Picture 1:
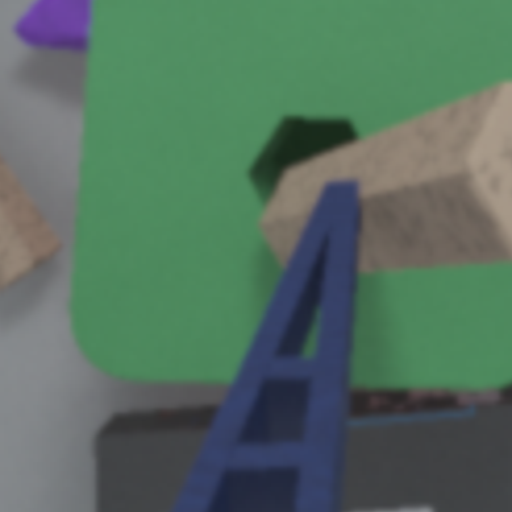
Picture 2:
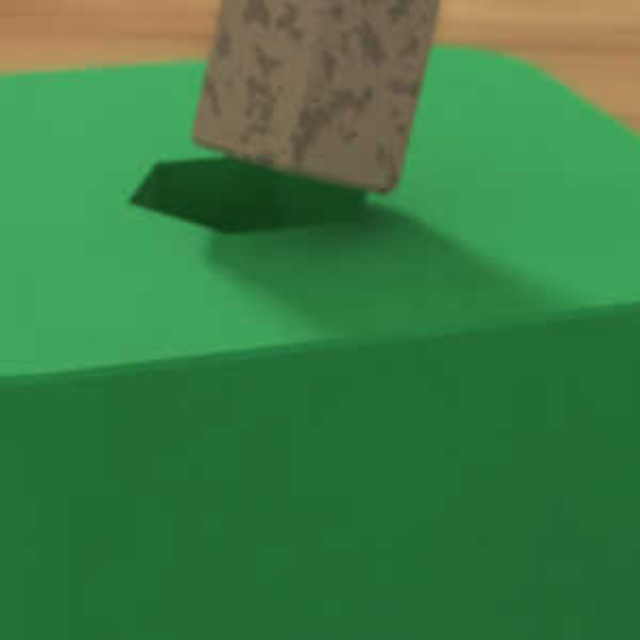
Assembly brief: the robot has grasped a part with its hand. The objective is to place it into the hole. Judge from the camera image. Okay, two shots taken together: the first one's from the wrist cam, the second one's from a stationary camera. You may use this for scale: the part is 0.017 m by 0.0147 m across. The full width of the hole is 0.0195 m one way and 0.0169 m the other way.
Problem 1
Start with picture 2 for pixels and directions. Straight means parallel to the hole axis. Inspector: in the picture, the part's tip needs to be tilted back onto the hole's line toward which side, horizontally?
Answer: Right
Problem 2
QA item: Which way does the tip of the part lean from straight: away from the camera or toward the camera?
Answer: The tip leans 16° toward the camera.
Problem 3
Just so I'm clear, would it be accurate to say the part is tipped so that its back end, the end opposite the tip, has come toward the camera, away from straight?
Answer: No
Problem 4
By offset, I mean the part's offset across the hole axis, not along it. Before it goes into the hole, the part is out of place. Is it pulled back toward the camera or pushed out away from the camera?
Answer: Pulled back
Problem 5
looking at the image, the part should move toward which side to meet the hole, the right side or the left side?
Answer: the left side
